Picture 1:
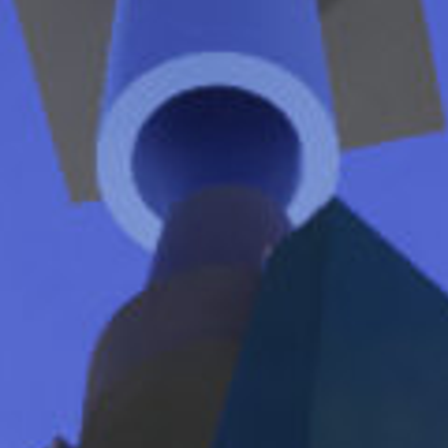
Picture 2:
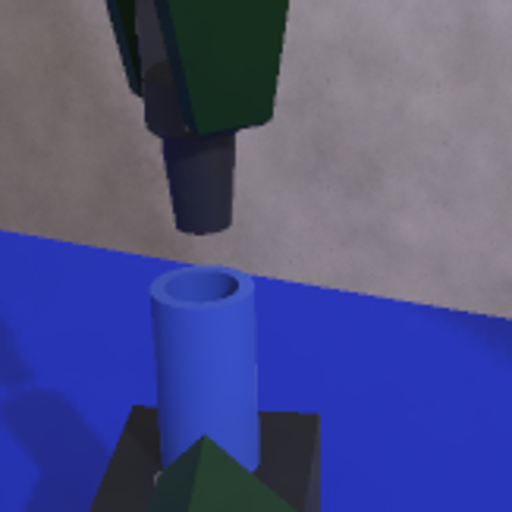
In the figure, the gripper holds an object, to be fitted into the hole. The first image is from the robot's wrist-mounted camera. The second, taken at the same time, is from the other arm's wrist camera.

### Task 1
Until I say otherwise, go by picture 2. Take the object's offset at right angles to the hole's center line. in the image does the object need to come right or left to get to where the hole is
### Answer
left
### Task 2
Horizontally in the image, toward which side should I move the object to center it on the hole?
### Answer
The left.
